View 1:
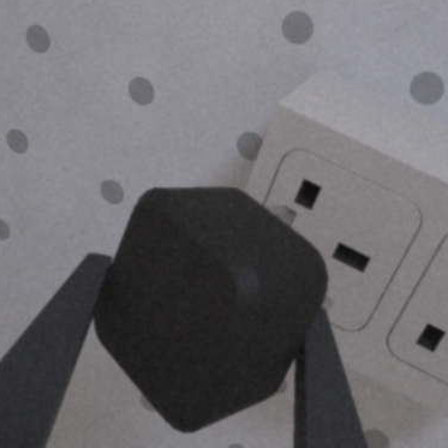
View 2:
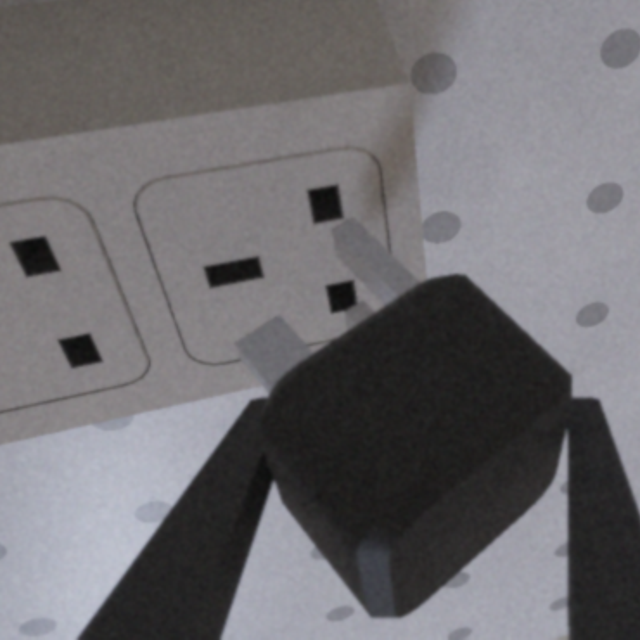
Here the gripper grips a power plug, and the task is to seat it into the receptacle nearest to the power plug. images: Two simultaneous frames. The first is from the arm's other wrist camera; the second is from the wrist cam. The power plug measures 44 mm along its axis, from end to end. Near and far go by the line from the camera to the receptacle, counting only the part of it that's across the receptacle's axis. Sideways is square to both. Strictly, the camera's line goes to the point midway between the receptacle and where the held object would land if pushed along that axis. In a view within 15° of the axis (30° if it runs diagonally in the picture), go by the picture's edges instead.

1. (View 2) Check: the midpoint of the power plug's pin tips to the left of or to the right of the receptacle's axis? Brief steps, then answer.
Tip at (299, 308), receptacle at (279, 263)
Gap along the axis ≈ 15.1 mm
Pushed straight in, it lands at (289, 247)
Its miss has a component of 12.4 px to the right
Scale that way ≈ 6.04 px/mm
Offset = 12.4 / 6.04 = 2.1 mm
Answer: right
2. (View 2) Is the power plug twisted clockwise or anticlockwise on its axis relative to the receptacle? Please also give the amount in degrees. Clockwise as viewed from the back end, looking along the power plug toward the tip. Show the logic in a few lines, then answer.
Across its tip, its midline runs from (234, 348) to (358, 270)
Matched to the receptacle, that would run from (234, 347) to (358, 272)
So it's rolled about 2° anticlockwise
Answer: 2° anticlockwise
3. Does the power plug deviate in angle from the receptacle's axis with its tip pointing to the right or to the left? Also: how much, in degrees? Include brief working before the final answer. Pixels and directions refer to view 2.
Tip at (299, 308)
30 mm back along its center line: (417, 439)
If it were straight, that would be at (324, 462)
The difference has a component of 98.4 px to the right
At about 7.35 px/mm, that's 98.4 / 7.35 = 13.4 mm
Its back end leans asin(13.4 / 30) = 27° that way, so its tip points to the left
Answer: 27° left
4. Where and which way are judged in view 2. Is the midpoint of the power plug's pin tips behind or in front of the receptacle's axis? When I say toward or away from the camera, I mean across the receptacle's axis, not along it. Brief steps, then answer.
View 2: tip at (299, 308), receptacle at (279, 263)
View 1: tip at (297, 279), receptacle at (325, 244)
Let g be the gap along the axis, d the offset away from view 2's camera, and s the offset to the right in view 2
s ≈ 2.1 mm
In view 2 it looks 7.5 mm out along the axis: 0.66 g + 0.75 d - 0.01 s = 7.5
In view 1 it looks 10.6 mm out along the axis: 0.51 g - 0.86 d - 0.01 s = 10.6
Solving: g = 15.2 mm, d = -3.3 mm
Answer: in front
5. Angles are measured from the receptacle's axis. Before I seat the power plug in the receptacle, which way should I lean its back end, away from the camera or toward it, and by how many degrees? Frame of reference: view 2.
Toward the camera, by 9 degrees.
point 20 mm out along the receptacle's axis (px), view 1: (304, 283)
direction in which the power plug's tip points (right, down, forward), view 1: [0.61, 0.03, 0.79]
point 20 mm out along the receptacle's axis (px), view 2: (291, 347)
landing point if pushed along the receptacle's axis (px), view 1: (313, 250)
